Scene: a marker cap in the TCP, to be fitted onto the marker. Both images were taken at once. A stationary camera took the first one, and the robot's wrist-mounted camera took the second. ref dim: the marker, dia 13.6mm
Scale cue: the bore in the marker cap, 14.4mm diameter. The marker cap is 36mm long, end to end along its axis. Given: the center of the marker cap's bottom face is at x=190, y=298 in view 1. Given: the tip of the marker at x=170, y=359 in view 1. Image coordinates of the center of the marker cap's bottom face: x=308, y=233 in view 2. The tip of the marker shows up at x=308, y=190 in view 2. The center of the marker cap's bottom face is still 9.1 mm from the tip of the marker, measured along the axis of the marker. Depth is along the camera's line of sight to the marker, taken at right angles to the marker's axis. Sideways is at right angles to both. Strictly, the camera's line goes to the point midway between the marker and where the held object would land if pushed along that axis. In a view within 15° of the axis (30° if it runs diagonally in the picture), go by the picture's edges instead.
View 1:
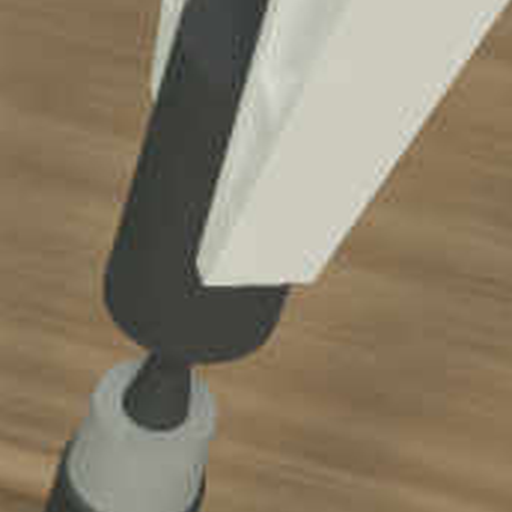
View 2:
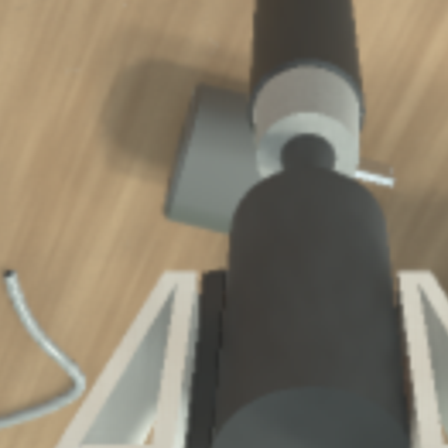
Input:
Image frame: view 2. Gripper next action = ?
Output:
It's lined up and straight, so guide it straight on.

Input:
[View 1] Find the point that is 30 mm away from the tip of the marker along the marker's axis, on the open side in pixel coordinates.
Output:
x=238, y=153

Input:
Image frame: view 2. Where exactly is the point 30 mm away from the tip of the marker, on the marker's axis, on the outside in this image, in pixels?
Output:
x=313, y=355

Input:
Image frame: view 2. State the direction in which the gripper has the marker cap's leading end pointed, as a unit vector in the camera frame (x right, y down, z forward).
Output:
[0.00, -0.46, 0.89]

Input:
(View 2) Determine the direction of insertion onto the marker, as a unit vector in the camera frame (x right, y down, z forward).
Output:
[-0.01, -0.46, 0.89]

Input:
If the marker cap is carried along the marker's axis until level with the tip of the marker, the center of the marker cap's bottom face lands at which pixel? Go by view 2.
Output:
x=307, y=189

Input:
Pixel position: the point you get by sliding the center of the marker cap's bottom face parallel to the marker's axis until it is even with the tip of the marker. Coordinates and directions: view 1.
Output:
x=170, y=357
